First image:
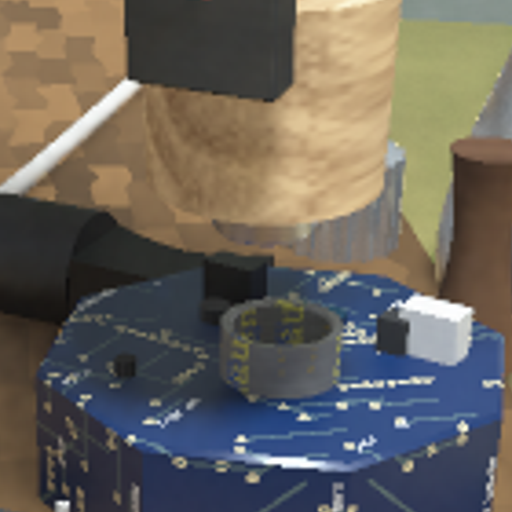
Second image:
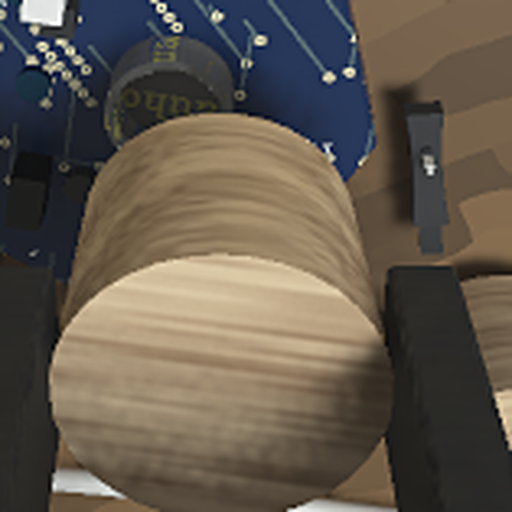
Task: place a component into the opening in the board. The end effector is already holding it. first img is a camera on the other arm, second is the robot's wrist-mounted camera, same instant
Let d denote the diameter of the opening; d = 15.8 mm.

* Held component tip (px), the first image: (263, 226)
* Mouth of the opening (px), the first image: (282, 322)
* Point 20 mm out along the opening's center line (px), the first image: (287, 203)
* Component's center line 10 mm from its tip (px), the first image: (265, 162)
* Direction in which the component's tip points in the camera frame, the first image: [-0.02, 0.84, 0.54]
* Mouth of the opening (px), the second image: (168, 118)
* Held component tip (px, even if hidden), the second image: (218, 195)
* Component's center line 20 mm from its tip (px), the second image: (219, 290)
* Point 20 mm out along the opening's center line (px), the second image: (157, 193)
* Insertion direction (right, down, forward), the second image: [0.07, -0.40, 0.91]
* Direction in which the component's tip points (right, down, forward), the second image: [0.03, -0.40, 0.92]
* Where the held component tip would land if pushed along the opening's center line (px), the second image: (223, 123)
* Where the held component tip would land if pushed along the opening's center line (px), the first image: (259, 341)
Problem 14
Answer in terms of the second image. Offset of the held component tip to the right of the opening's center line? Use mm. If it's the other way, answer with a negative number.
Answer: 8.3
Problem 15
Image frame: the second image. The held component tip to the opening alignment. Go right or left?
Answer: Left
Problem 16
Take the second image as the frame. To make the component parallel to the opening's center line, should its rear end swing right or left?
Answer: Left
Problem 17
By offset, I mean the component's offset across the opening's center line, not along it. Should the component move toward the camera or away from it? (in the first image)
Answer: away
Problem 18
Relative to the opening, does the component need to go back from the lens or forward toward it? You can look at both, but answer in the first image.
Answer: Back from the lens, 7.6 mm.
